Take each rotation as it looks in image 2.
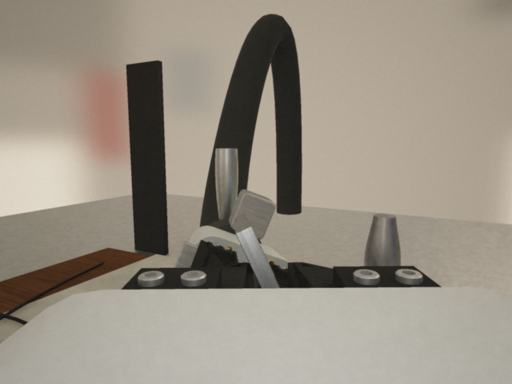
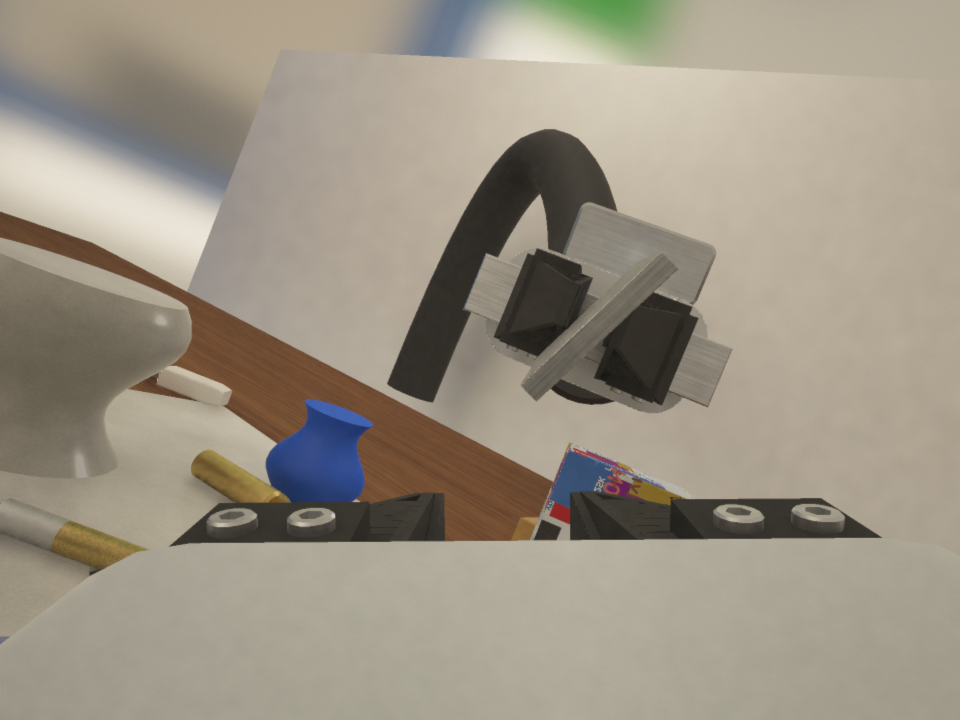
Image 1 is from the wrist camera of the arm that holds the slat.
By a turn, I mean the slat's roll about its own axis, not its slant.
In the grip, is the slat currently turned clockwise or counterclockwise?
clockwise
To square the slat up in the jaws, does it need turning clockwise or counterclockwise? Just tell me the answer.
counterclockwise
